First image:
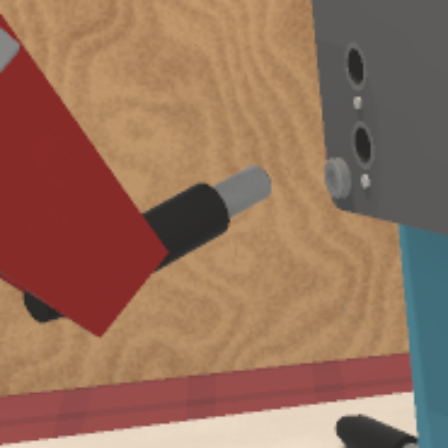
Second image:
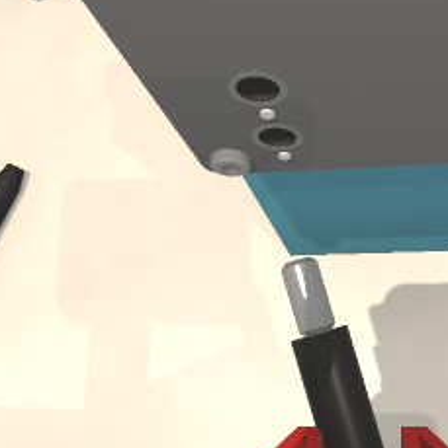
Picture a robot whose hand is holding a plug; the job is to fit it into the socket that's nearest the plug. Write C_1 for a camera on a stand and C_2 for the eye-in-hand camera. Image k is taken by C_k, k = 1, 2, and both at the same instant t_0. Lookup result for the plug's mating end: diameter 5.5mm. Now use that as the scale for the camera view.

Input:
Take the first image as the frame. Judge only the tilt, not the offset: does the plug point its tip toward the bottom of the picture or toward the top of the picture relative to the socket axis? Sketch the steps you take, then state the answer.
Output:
Tip at (262, 179)
30 mm back along its center line: (114, 261)
If it were straight, that would be at (78, 209)
The difference has a component of 56.9 px toward the bottom of the picture
At about 6.82 px/mm, that's 56.9 / 6.82 = 8.3 mm
Its rear end leans asin(8.3 / 30) = 16° that way, so its tip points toward the top of the picture
Answer: up

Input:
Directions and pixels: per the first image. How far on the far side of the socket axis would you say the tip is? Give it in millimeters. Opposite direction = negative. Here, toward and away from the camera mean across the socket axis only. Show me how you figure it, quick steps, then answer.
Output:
The first image: tip at (262, 179), socket at (363, 145)
The second image: tip at (297, 260), socket at (277, 137)
Let g be the gap along the axis, d the offset away from the first image's camera, and s the offset downward in the first image
s ≈ 2.7 mm
In the first image it looks 16.0 mm out along the axis: 0.91 g + 0.42 d = 16.0
In the second image it looks 3.5 mm across the axis (right is positive): -0.93 d + 0.37 s = 3.5
Solving: g = 18.8 mm, d = -2.7 mm
Answer: -2.7

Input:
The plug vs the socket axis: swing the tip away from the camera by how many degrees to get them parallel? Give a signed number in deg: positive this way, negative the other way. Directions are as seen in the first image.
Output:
-14

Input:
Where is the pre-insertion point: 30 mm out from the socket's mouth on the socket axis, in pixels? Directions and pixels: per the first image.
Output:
(186, 173)

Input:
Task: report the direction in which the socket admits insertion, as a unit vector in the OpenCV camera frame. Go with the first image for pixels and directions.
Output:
[0.88, -0.11, 0.46]

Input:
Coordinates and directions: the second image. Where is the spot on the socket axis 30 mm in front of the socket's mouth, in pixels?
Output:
(270, 333)

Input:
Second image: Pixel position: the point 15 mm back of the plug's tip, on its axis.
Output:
(326, 359)

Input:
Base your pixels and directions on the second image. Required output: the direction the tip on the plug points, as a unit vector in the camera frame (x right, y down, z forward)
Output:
[-0.29, -0.96, 0.04]

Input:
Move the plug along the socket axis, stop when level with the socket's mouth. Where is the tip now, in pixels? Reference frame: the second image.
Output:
(300, 143)

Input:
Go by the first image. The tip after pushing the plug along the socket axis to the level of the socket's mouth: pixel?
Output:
(372, 161)
